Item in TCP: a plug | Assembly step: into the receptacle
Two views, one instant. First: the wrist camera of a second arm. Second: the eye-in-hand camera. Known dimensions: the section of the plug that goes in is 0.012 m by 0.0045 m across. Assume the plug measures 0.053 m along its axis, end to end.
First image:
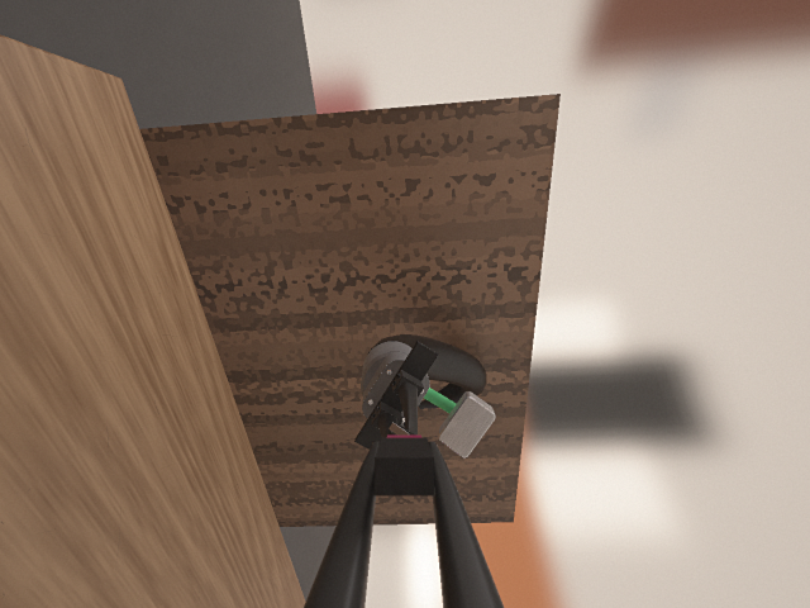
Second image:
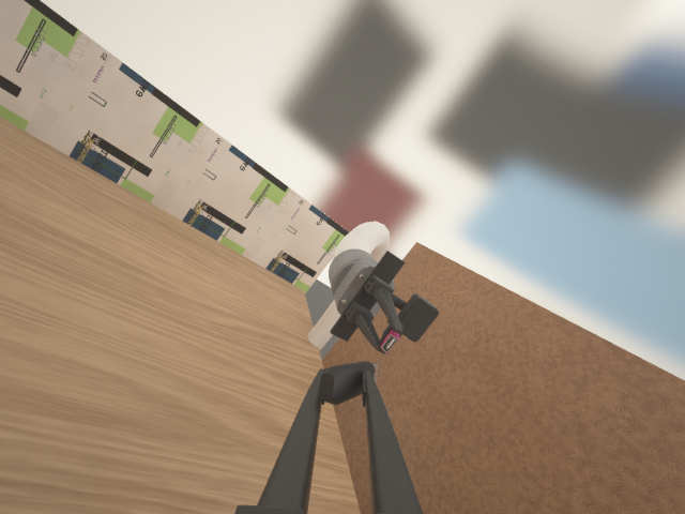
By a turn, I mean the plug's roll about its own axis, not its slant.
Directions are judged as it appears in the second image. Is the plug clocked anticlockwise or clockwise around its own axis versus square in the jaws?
Clockwise

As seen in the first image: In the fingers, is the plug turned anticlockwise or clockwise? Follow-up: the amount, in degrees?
Anticlockwise, 7°
